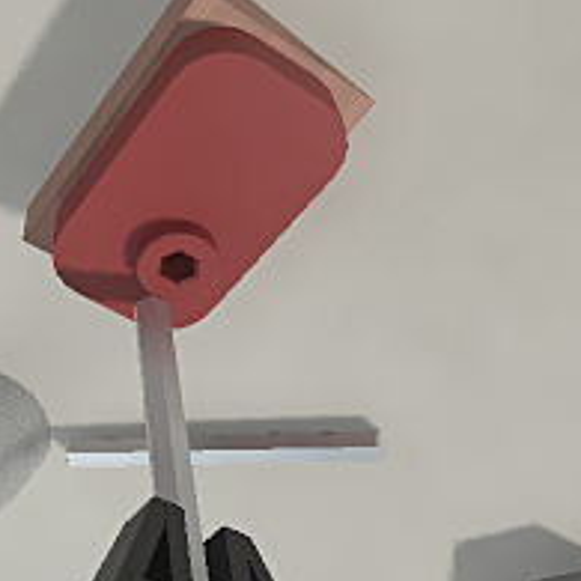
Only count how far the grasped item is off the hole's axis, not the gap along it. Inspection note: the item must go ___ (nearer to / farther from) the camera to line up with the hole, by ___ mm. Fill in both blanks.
Nearer to, 7.5 mm
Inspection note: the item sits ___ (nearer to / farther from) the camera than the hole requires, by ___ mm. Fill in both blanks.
Farther from, 7.5 mm
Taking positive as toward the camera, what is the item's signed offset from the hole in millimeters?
-7.5 mm
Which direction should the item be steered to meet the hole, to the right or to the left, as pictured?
It should be steered to the right.
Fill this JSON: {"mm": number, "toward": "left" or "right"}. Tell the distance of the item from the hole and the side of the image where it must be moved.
{"mm": 4.8, "toward": "right"}
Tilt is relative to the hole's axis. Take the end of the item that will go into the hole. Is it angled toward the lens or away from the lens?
Toward the lens
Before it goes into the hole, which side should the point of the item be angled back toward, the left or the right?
It should be angled back toward the right.
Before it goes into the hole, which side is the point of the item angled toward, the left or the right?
It's angled toward the left.
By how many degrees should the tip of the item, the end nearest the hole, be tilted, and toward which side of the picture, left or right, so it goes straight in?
3° to the right
